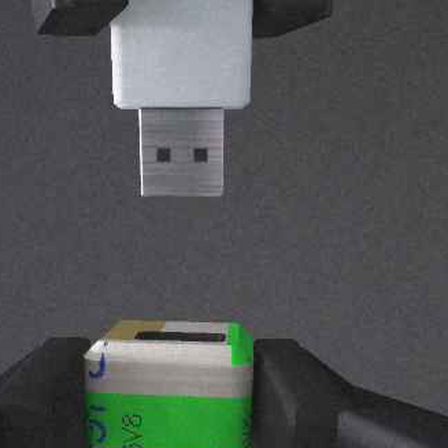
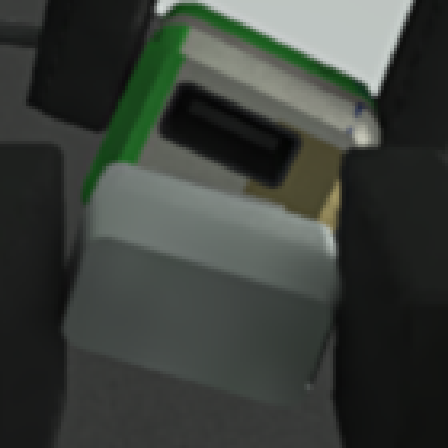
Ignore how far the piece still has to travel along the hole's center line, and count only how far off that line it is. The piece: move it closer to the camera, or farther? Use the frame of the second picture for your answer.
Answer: Closer
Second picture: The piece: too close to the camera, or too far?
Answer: Too far
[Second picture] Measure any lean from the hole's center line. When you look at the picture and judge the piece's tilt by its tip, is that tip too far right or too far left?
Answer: The tip is too far left.
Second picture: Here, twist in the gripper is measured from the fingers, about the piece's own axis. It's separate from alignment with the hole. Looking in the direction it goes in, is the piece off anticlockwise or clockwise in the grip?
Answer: clockwise
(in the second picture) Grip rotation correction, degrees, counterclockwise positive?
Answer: +16°
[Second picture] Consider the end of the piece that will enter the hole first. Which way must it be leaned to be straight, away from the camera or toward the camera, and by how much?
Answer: Toward the camera, 5°
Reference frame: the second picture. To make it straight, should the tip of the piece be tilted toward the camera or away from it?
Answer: The tip should be tilted 5° toward the camera.
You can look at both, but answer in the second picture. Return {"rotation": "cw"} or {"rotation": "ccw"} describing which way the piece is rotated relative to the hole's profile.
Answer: {"rotation": "ccw"}
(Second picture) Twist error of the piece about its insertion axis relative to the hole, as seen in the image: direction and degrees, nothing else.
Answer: counterclockwise 8°
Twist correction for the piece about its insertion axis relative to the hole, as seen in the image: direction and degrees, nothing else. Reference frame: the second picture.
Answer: clockwise 8°
